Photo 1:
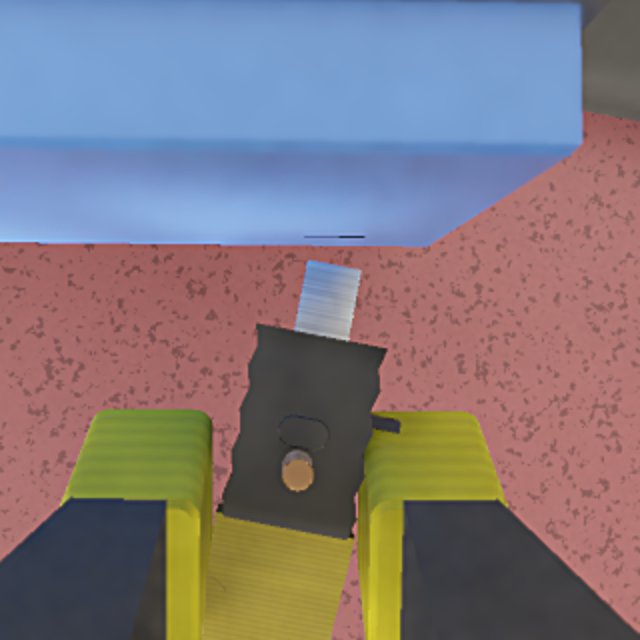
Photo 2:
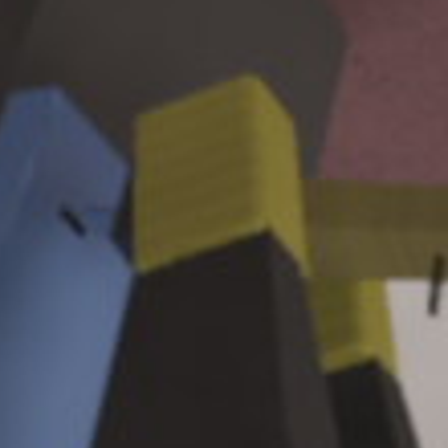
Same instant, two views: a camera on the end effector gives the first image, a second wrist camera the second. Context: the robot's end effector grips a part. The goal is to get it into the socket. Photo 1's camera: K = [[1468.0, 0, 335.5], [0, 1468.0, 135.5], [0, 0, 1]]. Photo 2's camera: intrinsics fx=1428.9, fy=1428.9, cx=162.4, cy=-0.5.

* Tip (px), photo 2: x=89, y=220
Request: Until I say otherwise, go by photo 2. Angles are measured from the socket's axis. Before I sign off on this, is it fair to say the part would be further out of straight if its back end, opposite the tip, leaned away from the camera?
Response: Yes
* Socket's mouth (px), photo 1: x=334, y=236
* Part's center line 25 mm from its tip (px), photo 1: x=267, y=615
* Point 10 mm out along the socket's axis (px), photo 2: x=158, y=216
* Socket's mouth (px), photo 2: x=73, y=221
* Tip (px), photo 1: x=334, y=265
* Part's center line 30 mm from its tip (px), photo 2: x=392, y=232
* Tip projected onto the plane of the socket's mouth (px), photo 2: x=73, y=221
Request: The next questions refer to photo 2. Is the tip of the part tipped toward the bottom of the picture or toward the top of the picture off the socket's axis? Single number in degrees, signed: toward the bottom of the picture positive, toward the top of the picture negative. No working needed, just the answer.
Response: -5
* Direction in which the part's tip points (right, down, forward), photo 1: [0.19, -0.97, 0.13]
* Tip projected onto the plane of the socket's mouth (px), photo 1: x=334, y=236
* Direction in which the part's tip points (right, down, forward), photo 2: [-0.91, 0.03, 0.41]
